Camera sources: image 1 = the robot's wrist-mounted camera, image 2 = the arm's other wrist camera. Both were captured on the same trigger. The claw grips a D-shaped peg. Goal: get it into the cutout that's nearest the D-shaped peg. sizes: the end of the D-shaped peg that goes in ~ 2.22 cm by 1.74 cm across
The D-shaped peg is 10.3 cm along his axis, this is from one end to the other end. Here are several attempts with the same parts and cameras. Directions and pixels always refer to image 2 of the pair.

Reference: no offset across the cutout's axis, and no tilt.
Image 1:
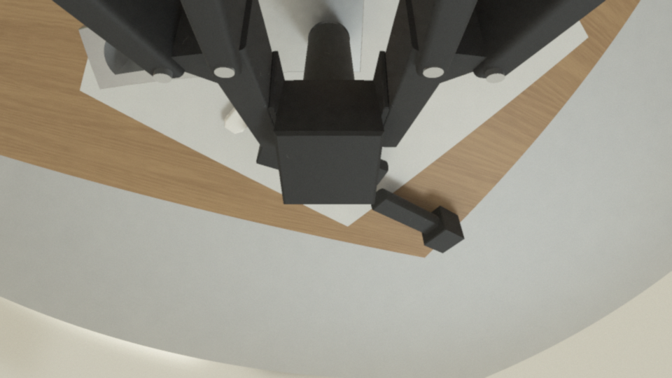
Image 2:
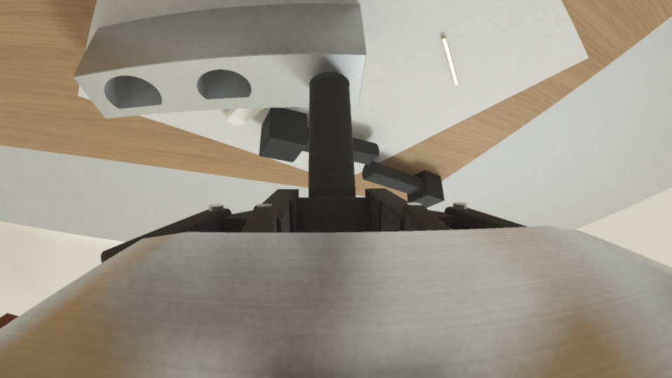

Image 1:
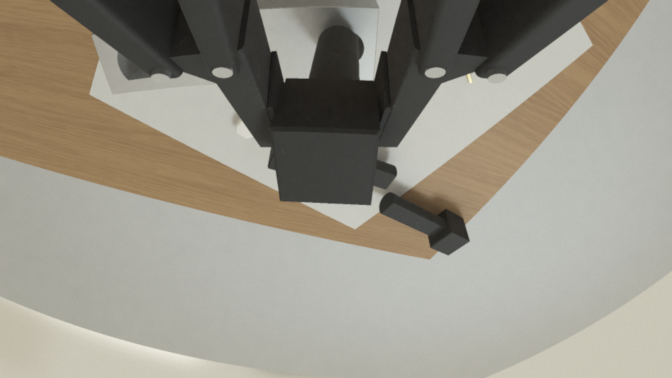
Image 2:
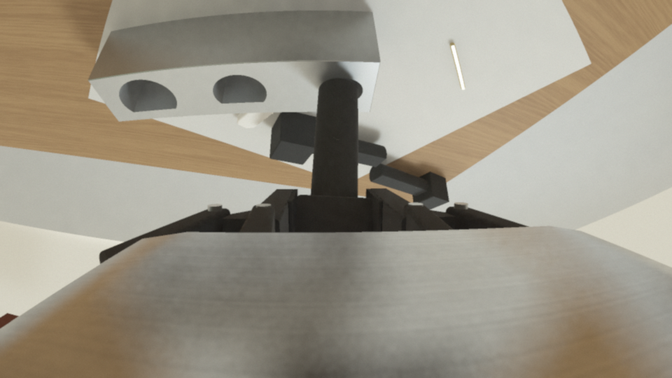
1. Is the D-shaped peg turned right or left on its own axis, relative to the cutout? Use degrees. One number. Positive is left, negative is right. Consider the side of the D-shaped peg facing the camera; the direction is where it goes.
0.0

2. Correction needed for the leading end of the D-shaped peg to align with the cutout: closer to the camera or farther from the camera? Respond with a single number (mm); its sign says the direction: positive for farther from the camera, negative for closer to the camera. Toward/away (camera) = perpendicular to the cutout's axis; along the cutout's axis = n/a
5
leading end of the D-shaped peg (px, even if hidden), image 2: (338, 90)
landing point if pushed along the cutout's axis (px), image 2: (338, 86)

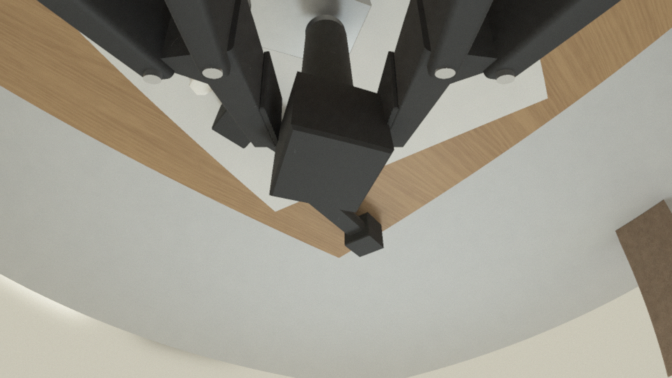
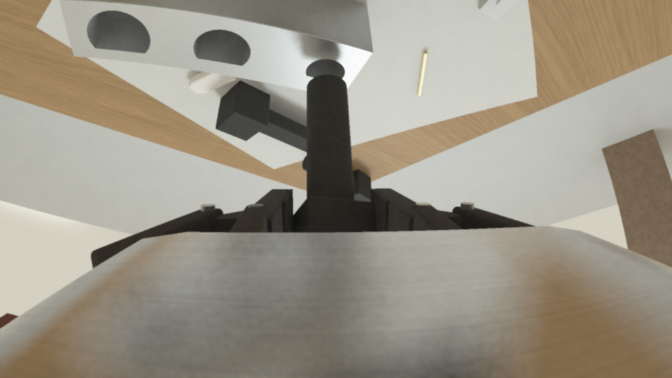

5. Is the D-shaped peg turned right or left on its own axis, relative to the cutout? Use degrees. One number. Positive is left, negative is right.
1.6

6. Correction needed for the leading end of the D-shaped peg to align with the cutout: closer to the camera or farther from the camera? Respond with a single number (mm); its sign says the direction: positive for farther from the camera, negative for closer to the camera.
2
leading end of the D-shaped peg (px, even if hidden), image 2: (326, 86)
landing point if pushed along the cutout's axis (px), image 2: (326, 69)

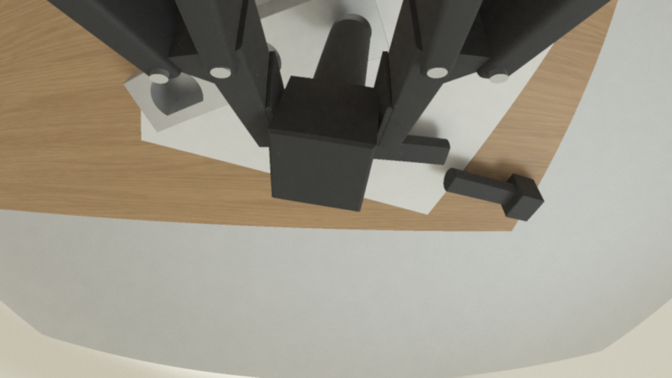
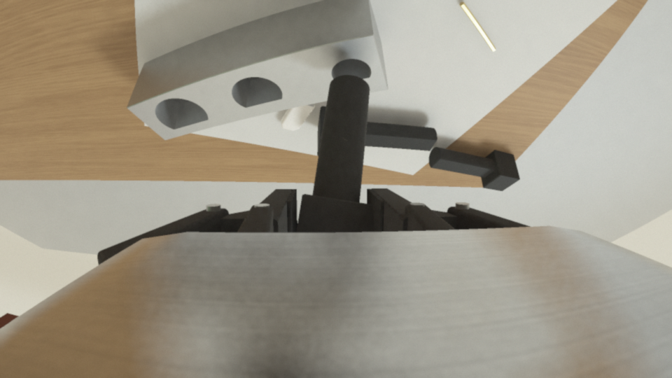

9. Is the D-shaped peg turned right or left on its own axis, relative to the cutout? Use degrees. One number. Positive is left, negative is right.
-23.7

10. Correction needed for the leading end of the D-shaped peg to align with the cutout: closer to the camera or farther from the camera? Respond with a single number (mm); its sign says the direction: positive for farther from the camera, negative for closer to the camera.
1
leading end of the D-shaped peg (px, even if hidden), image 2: (349, 86)
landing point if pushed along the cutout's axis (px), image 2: (348, 71)

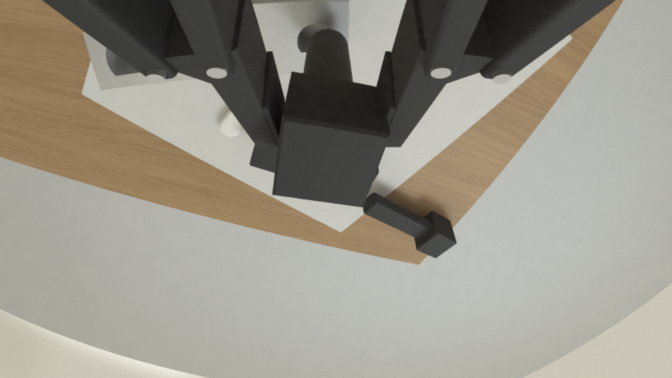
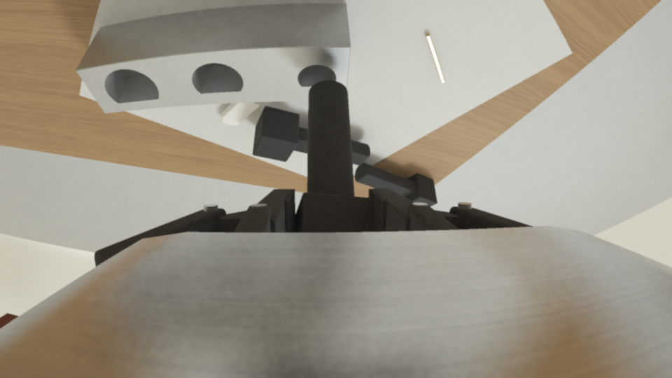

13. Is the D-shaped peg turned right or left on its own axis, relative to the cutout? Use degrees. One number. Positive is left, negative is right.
-11.3

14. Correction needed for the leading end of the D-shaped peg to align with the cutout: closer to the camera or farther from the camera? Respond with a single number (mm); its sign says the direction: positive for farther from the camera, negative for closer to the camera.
1
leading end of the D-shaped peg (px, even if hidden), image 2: (328, 92)
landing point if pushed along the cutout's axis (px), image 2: (327, 77)

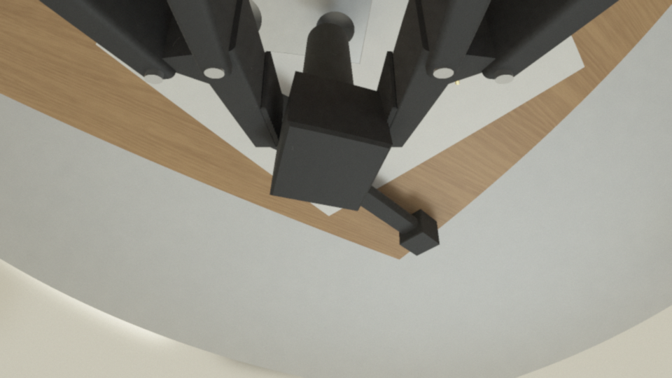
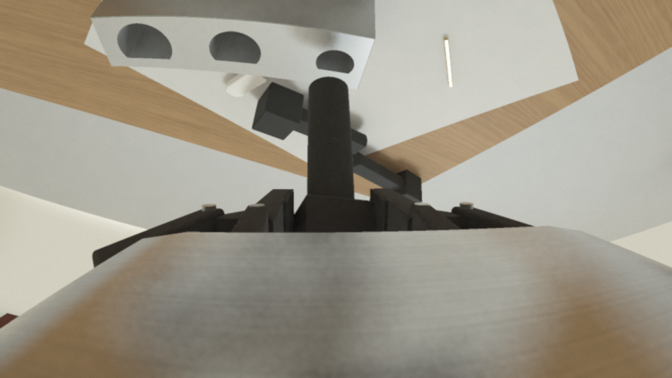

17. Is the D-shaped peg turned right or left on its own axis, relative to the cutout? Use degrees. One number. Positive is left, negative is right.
-8.6

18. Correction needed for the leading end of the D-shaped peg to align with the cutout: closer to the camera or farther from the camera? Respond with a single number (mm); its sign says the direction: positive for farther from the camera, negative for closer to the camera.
0
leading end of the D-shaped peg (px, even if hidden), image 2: (328, 88)
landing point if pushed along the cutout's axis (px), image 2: (330, 63)
